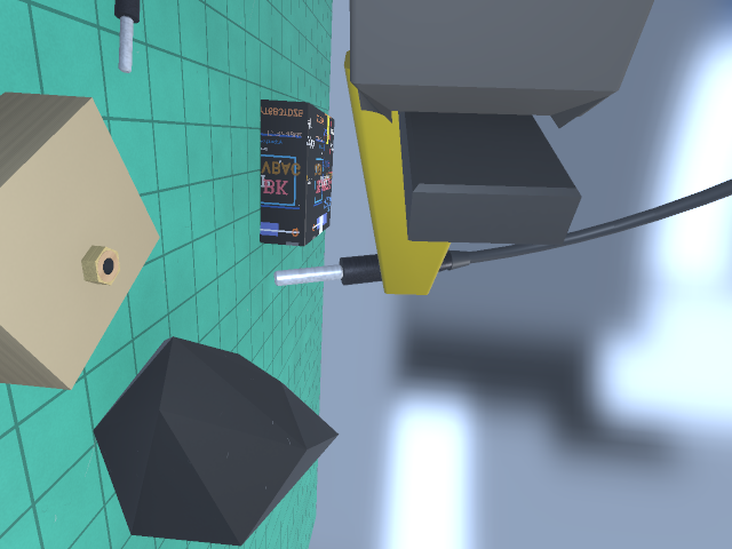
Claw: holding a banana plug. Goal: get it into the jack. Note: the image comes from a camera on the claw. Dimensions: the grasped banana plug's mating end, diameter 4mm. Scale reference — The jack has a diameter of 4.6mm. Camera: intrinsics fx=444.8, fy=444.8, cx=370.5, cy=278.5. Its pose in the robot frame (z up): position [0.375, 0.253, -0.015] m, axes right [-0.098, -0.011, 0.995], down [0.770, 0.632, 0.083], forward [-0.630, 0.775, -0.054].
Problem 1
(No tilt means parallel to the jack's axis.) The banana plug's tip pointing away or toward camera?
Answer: toward
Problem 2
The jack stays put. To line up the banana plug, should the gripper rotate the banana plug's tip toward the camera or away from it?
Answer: Rotate the tip 17° away from the camera.
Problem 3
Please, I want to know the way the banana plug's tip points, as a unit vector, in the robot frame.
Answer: [0.33, -0.11, -0.94]
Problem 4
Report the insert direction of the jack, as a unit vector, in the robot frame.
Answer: [0.00, 0.00, -1.00]
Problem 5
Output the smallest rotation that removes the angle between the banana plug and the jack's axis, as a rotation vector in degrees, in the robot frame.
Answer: [6, 19, 0]
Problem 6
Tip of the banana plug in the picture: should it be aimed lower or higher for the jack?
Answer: higher
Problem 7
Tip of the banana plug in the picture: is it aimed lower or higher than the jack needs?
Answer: lower
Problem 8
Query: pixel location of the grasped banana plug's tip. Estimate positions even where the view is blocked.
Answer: [274, 278]
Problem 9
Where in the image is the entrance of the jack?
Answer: [108, 266]
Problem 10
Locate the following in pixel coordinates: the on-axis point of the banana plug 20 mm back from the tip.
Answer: [349, 270]
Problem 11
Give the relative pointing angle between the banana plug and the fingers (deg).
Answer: 94
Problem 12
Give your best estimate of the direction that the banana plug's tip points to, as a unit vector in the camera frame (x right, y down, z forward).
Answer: [-0.96, 0.11, -0.24]
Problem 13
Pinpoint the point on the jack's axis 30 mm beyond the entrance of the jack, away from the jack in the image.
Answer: [218, 275]
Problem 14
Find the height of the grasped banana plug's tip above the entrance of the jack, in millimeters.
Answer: 45
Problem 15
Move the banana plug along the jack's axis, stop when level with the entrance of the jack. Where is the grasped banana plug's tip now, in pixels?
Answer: [107, 264]
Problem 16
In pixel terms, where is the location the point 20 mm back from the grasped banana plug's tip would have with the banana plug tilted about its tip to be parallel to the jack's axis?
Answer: [350, 285]
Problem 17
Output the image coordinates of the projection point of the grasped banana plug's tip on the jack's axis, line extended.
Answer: [274, 280]
